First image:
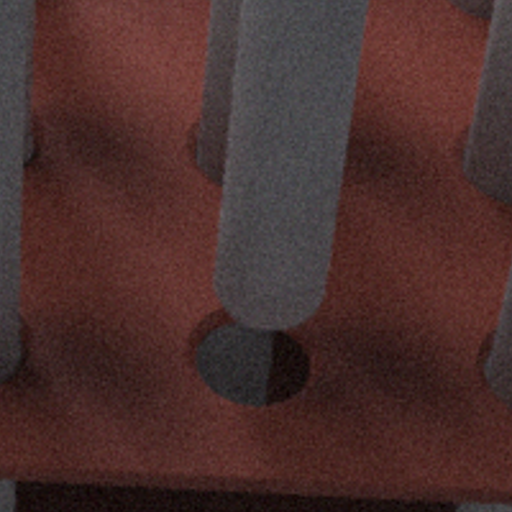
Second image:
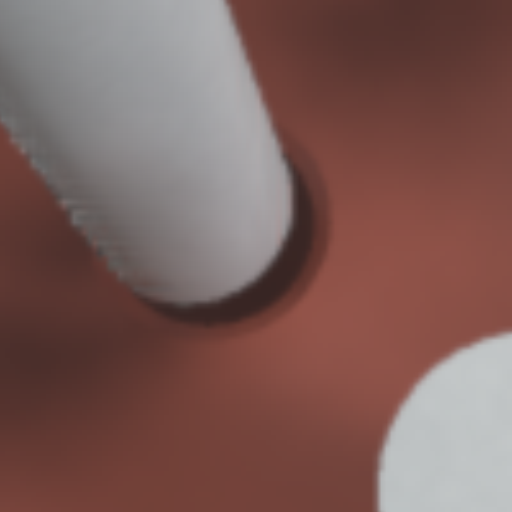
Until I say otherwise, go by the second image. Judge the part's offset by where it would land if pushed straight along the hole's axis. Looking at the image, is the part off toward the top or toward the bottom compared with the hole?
It's off toward the bottom of the image.
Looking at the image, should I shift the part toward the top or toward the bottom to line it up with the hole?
Shift it toward the top of the image.
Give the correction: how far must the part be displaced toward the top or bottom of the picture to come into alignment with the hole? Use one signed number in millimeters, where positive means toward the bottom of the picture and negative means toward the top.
-1.1 mm
